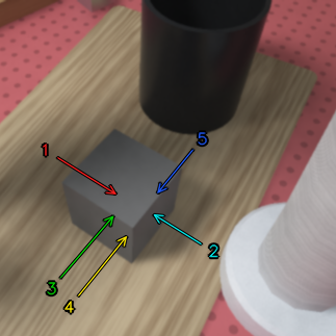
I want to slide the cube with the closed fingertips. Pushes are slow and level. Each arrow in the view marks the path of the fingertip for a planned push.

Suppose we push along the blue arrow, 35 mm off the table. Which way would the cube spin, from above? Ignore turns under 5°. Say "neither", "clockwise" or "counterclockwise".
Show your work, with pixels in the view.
The push goes from (192, 149) to (158, 192).
In the view, it goes mostly down.
The center of mass is at (123, 197). Projected to the push's height, it's at (123, 187).
The push's line passes right of the center of mass.
Pushing down, right of the center of mass, turns it clockwise.
Answer: clockwise
